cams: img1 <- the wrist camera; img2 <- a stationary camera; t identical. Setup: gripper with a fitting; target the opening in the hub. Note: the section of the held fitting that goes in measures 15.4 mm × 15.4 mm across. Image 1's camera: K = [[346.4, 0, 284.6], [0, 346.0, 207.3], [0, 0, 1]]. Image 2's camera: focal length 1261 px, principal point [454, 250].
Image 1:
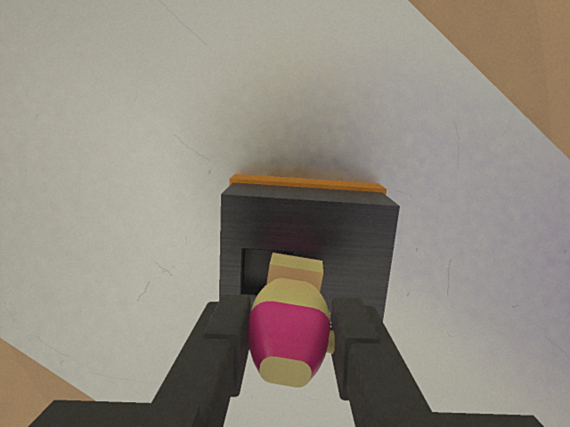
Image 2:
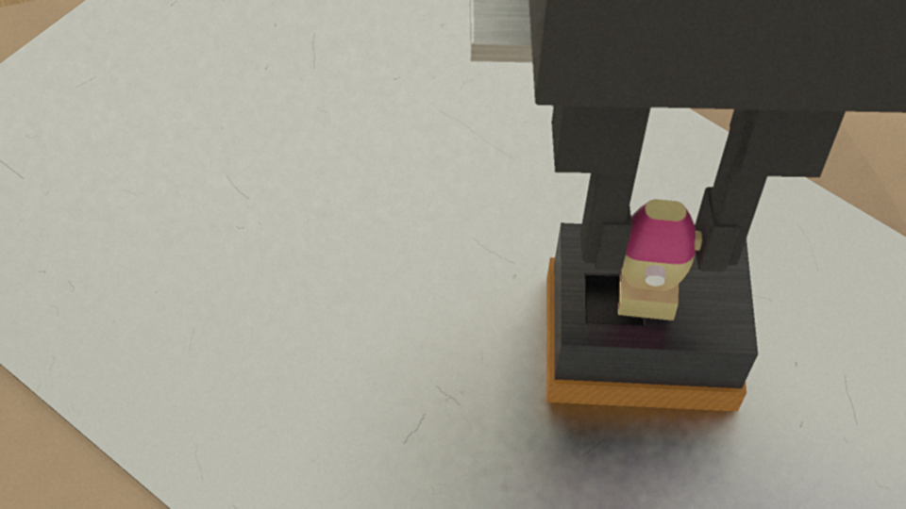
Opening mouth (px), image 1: [266, 274]
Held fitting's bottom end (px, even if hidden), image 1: [293, 278]
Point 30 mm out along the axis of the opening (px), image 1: [256, 327]
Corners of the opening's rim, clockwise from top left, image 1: [242, 249], [292, 252], [289, 298], [241, 294]
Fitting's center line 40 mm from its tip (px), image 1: [285, 364]
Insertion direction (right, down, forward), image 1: [0.03, -0.24, 0.97]
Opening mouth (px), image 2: [614, 298]
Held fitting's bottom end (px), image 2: [646, 295]
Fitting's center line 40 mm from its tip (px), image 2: [664, 215]
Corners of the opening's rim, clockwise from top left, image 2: [586, 273], [641, 276], [643, 324], [587, 321]
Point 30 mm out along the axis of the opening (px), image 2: [629, 240]
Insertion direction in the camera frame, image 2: [-0.02, 0.54, 0.84]
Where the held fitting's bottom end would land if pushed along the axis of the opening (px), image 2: [645, 299]
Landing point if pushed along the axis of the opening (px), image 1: [293, 275]

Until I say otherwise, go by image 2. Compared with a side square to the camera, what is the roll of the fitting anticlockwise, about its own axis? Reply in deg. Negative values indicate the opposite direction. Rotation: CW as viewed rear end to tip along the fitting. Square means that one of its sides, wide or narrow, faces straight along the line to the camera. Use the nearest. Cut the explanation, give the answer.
8

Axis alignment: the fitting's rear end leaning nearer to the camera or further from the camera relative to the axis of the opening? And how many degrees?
Nearer, 1°

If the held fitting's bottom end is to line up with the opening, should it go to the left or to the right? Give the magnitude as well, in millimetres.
Left, 8 mm

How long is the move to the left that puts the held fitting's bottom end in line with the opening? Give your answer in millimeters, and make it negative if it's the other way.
8

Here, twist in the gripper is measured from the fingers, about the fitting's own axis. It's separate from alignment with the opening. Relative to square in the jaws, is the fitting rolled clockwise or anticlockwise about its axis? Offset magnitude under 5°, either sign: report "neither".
Clockwise

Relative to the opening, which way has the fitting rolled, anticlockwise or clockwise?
Clockwise
